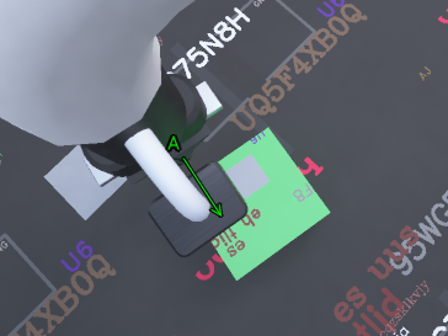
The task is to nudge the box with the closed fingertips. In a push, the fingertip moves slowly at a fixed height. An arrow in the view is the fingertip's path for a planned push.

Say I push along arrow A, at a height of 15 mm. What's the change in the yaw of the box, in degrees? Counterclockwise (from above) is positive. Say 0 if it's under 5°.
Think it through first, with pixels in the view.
The push goes from (183, 158) to (220, 215).
In the view, it goes mostly down.
The center of mass is at (254, 203).
The push's line passes left of the center of mass.
Pushing down, left of the center of mass, turns it counterclockwise.
Answer: 22
